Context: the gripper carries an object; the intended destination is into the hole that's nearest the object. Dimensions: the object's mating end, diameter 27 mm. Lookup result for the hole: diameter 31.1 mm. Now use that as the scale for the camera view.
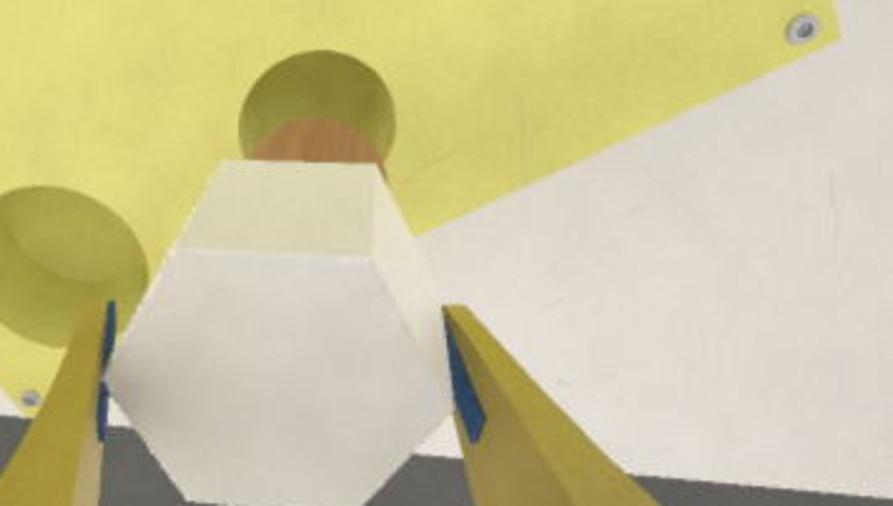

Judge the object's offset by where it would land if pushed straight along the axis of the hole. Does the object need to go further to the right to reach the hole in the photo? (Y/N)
Y
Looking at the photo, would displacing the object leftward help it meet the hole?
No
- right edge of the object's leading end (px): (387, 183)
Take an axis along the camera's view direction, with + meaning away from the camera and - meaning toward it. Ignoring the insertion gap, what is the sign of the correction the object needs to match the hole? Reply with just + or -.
-
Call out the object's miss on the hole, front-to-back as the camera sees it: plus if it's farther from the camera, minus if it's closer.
+6 mm
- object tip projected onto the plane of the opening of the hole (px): (312, 159)
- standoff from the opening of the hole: 14 mm
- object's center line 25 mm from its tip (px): (302, 241)
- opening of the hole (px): (316, 130)
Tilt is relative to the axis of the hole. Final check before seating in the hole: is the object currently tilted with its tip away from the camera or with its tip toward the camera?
It is tilted with its tip 5° away from the camera.
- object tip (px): (314, 188)
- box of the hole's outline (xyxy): [238, 50, 396, 200]
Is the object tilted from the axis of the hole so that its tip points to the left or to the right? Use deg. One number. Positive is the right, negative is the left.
6
